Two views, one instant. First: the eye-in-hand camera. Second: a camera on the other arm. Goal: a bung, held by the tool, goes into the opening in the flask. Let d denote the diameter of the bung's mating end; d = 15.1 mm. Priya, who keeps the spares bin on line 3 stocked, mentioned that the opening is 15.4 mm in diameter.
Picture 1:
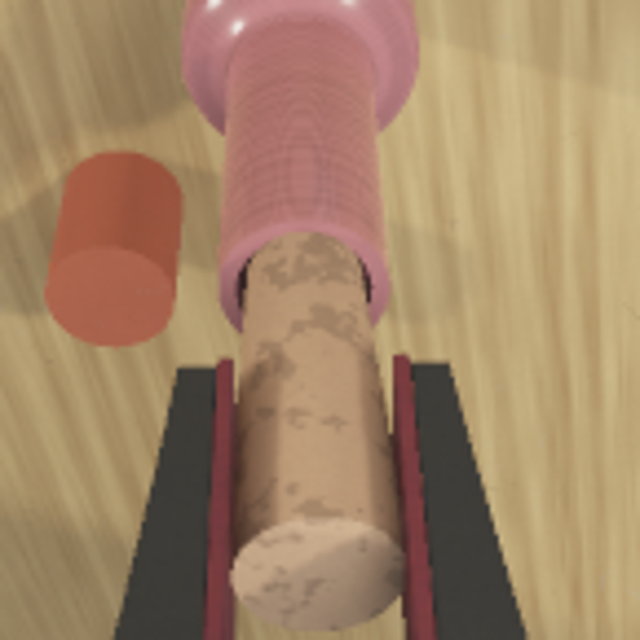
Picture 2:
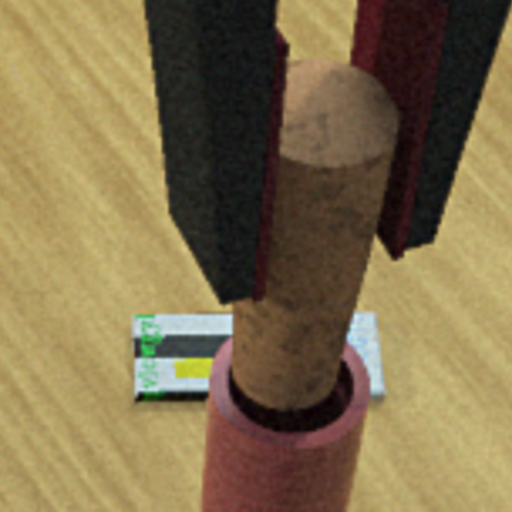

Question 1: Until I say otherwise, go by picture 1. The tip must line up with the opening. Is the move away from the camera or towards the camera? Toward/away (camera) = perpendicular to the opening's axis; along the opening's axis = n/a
Away
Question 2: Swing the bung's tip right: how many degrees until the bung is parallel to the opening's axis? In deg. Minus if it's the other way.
+1
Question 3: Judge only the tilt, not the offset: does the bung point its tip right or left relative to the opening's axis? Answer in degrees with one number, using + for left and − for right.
+1
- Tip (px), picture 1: [304, 277]
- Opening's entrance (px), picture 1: [304, 290]
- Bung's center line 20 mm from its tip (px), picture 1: [310, 397]
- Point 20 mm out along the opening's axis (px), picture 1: [305, 410]
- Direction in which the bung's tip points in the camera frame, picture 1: [-0.05, -0.68, 0.73]
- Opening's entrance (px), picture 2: [290, 382]
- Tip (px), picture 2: [284, 367]
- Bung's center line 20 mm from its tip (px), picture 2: [300, 260]
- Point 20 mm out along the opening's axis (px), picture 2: [304, 277]
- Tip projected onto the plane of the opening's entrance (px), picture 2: [283, 368]
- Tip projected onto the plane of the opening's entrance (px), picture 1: [304, 275]
